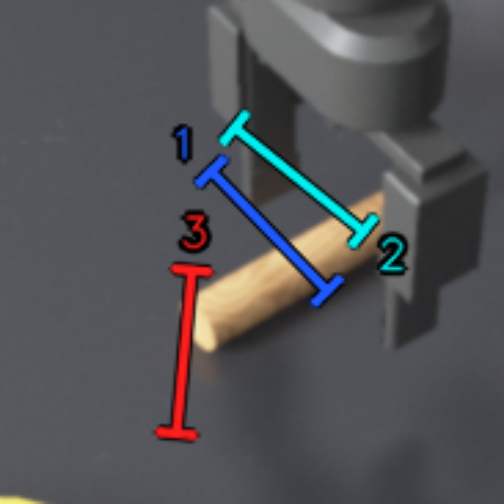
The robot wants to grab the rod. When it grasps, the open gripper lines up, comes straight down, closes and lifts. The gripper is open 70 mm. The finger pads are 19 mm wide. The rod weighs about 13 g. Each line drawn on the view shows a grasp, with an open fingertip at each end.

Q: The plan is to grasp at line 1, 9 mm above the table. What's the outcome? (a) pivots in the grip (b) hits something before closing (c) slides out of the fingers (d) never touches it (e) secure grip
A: e
